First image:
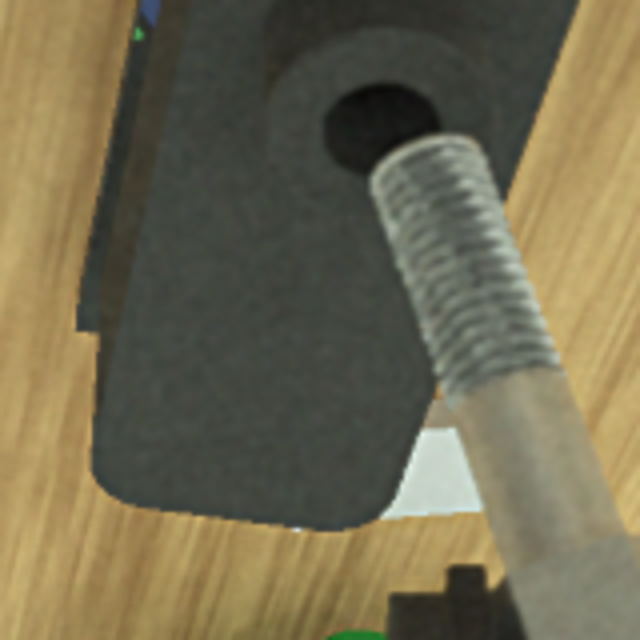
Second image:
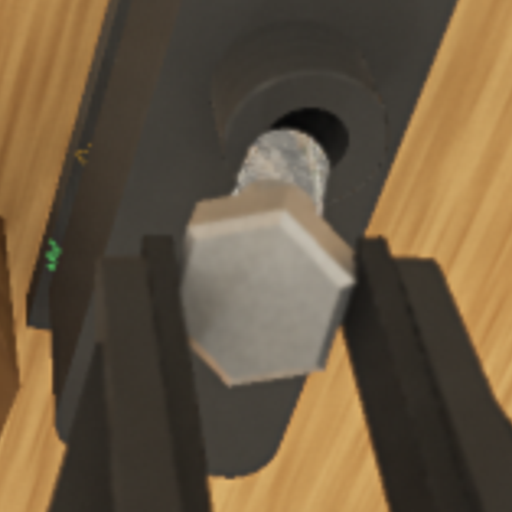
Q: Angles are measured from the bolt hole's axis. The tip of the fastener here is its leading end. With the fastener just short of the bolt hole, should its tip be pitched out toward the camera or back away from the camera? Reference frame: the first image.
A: Back away from the camera
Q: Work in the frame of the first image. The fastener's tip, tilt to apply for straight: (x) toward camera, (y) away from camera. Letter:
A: y
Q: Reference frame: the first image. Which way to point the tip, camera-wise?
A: Away from the camera.
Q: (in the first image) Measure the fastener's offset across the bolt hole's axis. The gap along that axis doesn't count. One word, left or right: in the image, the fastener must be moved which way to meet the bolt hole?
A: left
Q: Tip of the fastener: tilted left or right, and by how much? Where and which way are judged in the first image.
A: Left by 11°
